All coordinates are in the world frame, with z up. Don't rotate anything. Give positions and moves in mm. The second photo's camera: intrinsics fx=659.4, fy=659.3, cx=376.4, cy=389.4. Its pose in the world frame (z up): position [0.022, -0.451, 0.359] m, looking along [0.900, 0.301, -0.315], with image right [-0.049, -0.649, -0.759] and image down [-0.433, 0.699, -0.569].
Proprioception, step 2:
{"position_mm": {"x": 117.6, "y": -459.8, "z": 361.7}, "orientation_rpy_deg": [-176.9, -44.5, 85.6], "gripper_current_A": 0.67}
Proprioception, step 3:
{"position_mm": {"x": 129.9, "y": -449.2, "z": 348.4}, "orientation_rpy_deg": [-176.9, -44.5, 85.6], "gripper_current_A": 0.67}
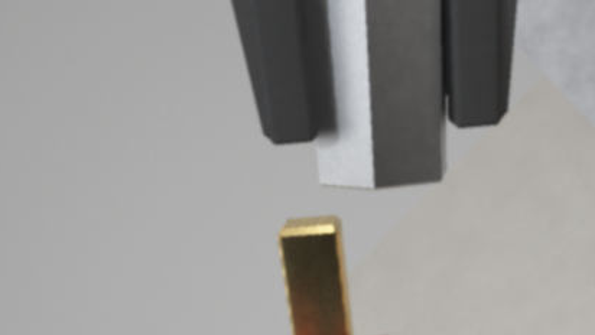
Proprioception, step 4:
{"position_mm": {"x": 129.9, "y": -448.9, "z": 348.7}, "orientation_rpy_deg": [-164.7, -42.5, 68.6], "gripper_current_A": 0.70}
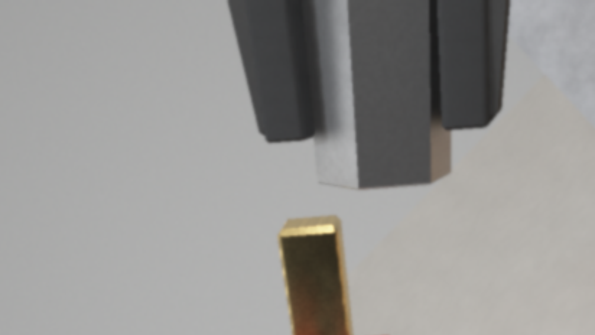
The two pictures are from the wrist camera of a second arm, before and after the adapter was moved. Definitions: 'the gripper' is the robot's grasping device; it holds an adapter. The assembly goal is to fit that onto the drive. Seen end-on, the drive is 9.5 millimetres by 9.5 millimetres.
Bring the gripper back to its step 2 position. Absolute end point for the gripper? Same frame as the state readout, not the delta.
{"x": 117.6, "y": -459.8, "z": 361.7}

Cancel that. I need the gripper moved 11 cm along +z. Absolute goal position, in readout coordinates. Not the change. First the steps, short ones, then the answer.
Now at {"x": 129.9, "y": -448.9, "z": 348.7}
Move by {"x": 0.0, "y": 0.0, "z": 110.0}
x: 129.9 + 0.0 = 129.9
y: -448.9 + 0.0 = -448.9
z: 348.7 + 110.0 = 458.7
Answer: {"x": 129.9, "y": -448.9, "z": 458.7}

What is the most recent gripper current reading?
0.70 A
